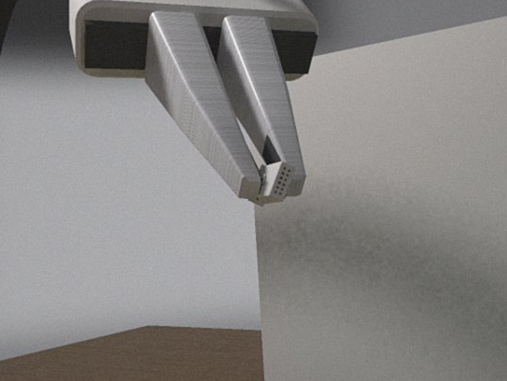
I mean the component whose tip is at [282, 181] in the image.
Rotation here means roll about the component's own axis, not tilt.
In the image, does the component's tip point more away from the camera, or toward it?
Toward
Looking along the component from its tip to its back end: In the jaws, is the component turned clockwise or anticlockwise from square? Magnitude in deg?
26 deg clockwise
